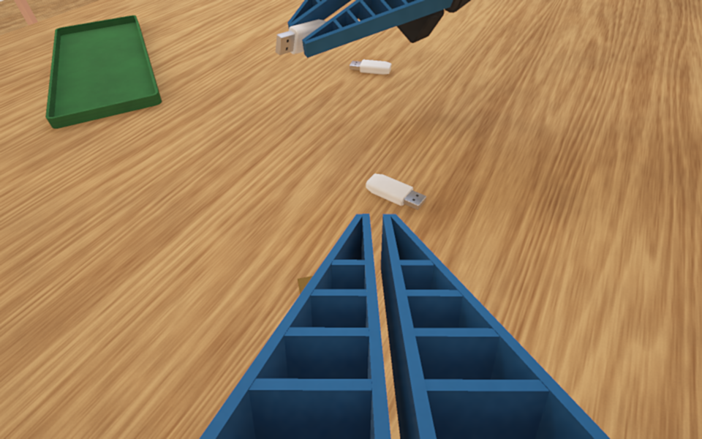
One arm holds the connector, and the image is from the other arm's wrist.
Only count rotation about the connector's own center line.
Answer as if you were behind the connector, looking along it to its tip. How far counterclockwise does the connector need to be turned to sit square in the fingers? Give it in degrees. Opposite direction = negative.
17
